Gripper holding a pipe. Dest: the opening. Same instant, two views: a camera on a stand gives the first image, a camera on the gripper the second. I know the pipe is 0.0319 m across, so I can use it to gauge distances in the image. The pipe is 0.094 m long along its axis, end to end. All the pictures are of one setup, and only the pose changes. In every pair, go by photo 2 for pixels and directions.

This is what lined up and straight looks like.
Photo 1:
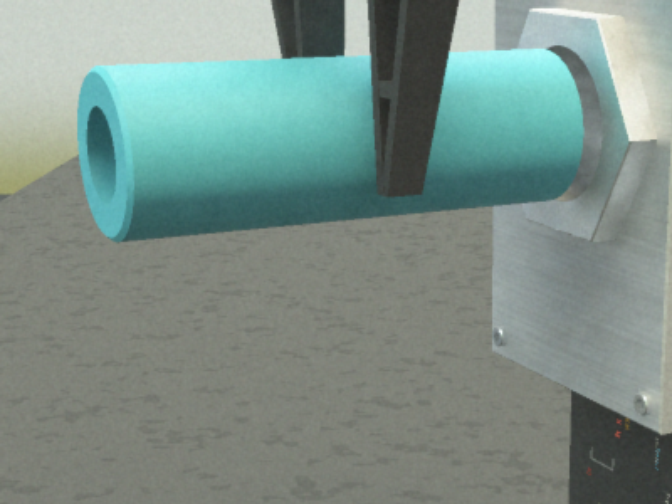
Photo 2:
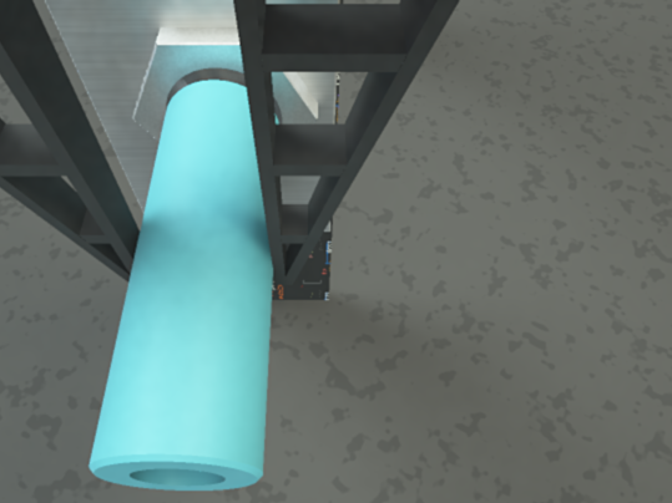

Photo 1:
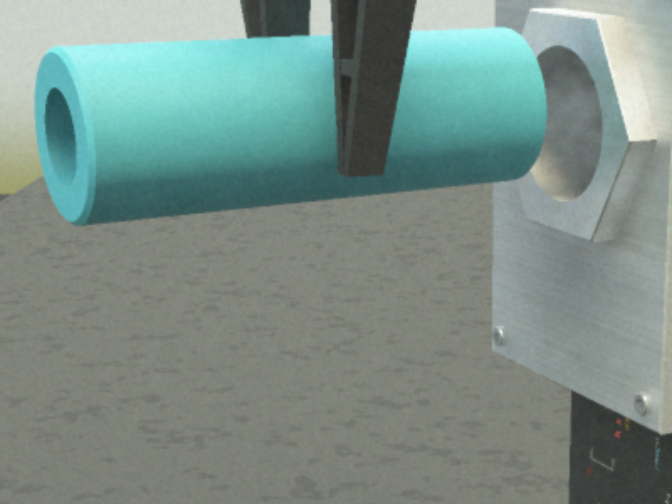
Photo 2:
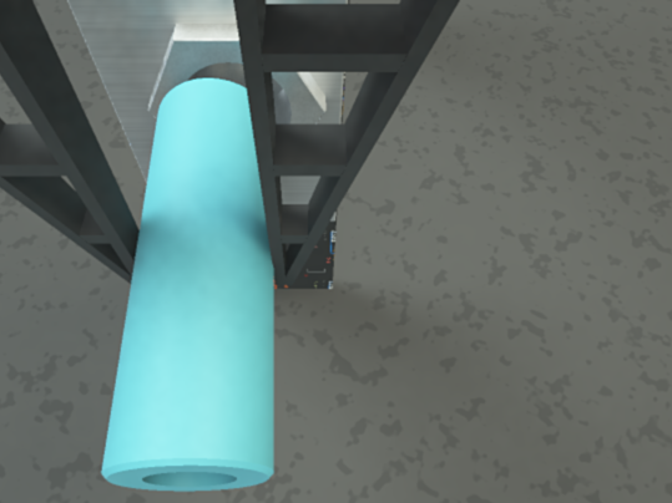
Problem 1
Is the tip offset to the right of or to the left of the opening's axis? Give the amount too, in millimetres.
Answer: left, 5.0 mm

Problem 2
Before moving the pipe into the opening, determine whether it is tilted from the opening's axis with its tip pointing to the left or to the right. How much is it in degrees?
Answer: left, 2 degrees
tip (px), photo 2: [217, 127]

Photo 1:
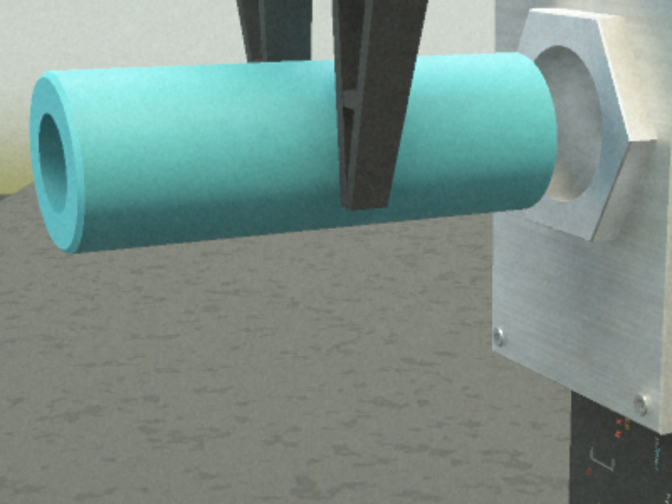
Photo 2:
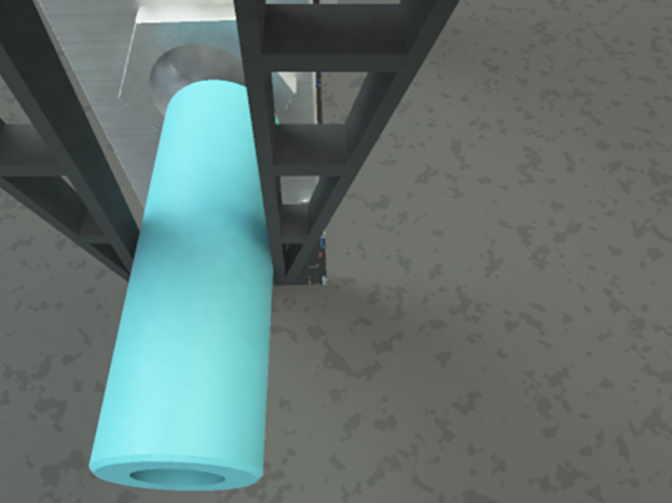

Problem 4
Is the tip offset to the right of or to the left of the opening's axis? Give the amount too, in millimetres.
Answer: right, 6.2 mm

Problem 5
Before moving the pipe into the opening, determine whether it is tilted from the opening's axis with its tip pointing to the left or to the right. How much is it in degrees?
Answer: 0 degrees
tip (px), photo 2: [223, 129]

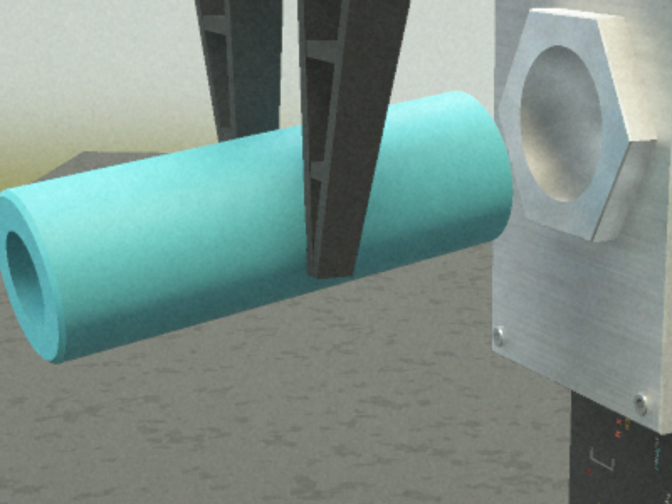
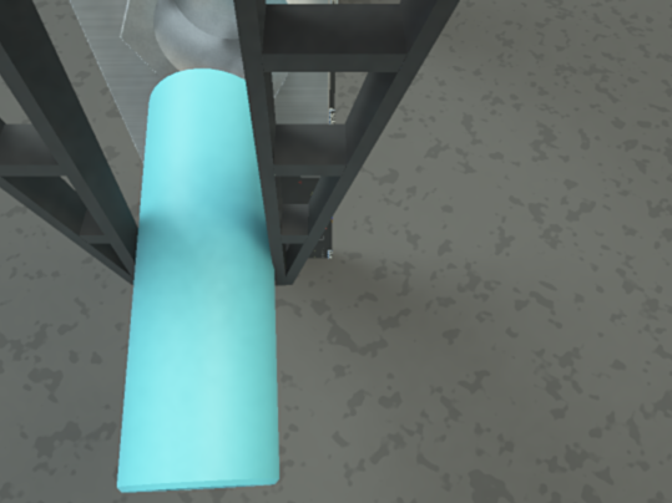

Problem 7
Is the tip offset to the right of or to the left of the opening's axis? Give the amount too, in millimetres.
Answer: right, 2.5 mm

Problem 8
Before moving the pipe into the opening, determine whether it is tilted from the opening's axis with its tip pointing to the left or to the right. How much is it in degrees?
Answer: left, 6 degrees
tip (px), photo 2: [211, 115]

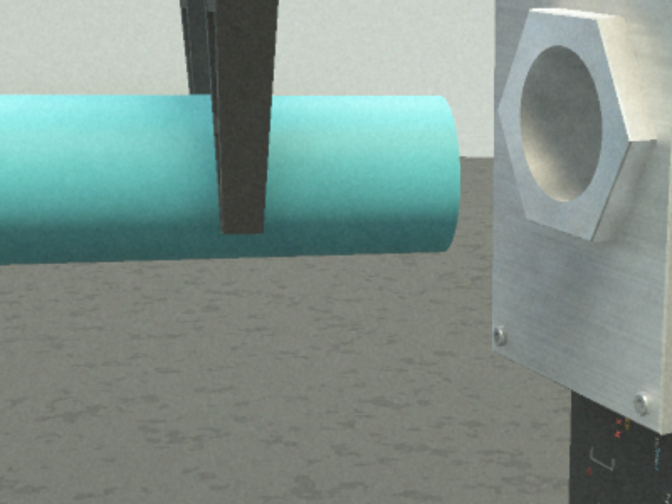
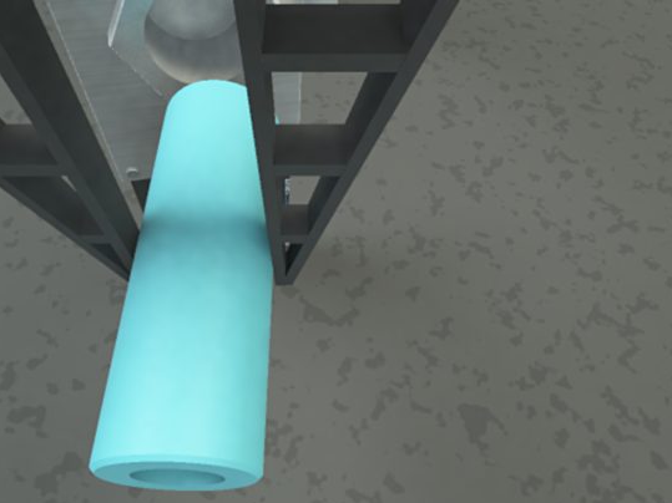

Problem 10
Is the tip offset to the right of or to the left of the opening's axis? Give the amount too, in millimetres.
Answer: right, 0.2 mm

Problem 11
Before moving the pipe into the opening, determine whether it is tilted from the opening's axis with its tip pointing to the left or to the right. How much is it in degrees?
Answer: right, 14 degrees
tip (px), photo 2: [223, 129]

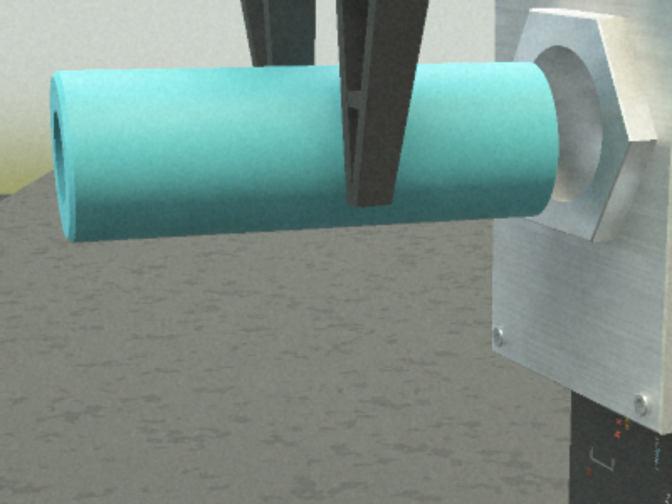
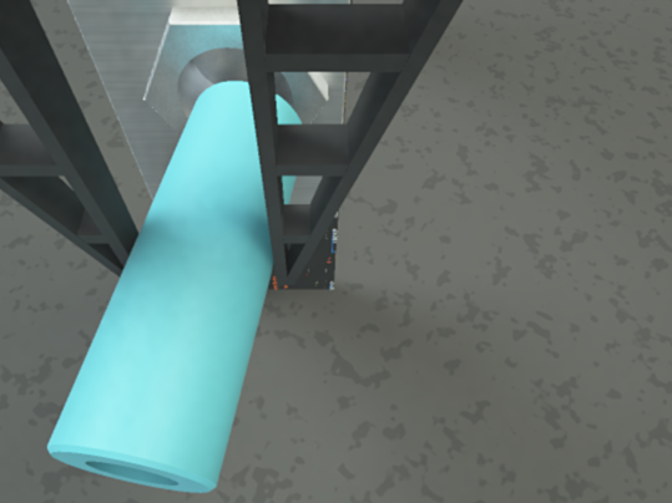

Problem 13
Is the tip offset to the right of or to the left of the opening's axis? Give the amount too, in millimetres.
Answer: right, 4.7 mm

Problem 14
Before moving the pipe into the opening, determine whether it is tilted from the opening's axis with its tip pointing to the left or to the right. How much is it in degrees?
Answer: right, 10 degrees
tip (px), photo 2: [249, 130]
